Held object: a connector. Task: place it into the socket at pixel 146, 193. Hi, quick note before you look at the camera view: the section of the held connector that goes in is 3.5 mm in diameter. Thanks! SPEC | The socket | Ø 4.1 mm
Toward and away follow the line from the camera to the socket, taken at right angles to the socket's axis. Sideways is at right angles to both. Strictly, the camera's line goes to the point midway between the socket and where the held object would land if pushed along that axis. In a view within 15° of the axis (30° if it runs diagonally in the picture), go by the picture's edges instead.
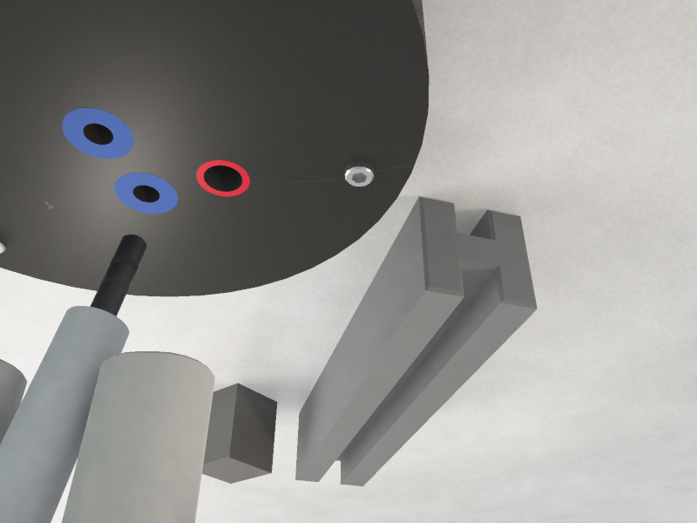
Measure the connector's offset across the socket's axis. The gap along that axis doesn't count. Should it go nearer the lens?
No

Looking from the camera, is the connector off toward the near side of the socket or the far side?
Near side

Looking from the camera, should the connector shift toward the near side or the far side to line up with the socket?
Far side

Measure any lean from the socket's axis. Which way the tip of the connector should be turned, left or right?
It should be turned to the left.

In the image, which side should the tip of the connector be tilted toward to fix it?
Left

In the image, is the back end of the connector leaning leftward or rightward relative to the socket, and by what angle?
Leftward, 8.3°
